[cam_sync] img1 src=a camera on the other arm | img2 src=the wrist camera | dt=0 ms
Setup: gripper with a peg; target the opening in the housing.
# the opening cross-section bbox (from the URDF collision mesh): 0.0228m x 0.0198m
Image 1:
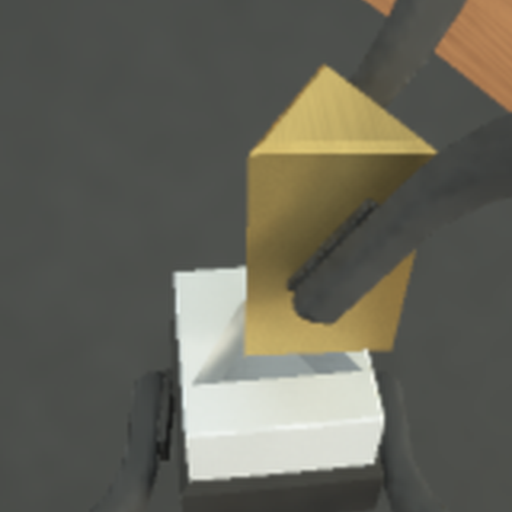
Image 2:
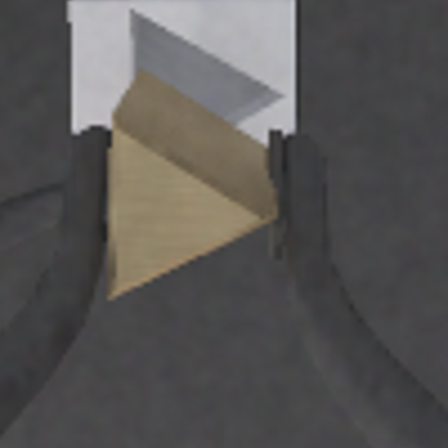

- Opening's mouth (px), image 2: [183, 96]
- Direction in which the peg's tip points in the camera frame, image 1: [-0.02, 0.64, 0.77]
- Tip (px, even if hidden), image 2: [182, 142]
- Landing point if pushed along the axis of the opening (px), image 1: [312, 336]
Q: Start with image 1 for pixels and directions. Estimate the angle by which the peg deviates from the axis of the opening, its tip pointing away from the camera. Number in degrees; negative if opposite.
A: 1
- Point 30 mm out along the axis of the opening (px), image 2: [175, 143]
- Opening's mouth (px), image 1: [272, 339]
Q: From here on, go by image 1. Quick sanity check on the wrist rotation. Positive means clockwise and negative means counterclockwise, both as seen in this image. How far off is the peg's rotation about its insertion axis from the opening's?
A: 3°
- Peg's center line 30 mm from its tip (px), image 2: [167, 203]
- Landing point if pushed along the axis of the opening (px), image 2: [183, 138]
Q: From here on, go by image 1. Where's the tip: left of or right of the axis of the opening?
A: Right
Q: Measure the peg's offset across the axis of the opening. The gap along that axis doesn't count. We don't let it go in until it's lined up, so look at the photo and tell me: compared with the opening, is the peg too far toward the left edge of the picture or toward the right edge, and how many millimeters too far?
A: Toward the right edge, 5.4 mm
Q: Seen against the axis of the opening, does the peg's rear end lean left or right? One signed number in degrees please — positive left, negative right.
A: -1
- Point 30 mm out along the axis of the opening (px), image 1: [280, 162]
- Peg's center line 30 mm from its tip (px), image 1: [334, 145]
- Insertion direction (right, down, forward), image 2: [0.03, -0.11, 0.99]
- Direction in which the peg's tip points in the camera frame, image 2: [0.05, -0.12, 0.99]
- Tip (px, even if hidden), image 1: [313, 324]
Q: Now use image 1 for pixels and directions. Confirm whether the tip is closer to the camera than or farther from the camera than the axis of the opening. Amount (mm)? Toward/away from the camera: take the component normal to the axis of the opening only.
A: Farther, 1.1 mm
